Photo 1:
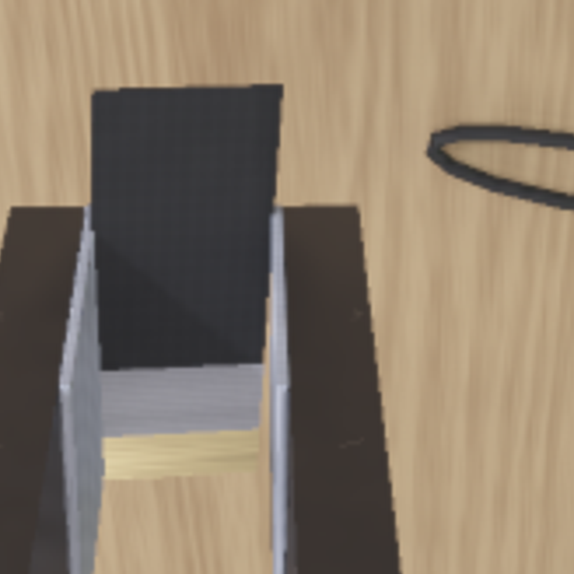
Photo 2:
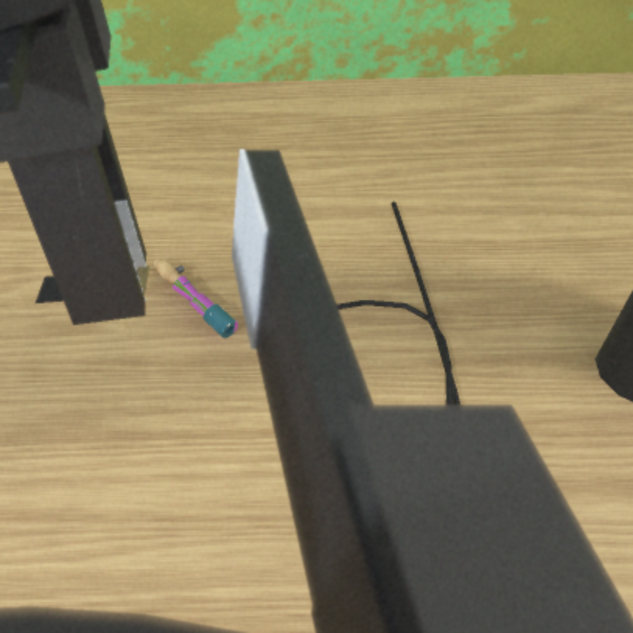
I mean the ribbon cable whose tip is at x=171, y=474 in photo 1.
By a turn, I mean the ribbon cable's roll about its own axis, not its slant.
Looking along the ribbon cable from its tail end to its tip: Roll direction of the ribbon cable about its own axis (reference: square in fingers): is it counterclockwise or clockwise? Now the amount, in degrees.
counterclockwise, 11°

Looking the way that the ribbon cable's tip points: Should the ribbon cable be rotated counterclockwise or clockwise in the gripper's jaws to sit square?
clockwise
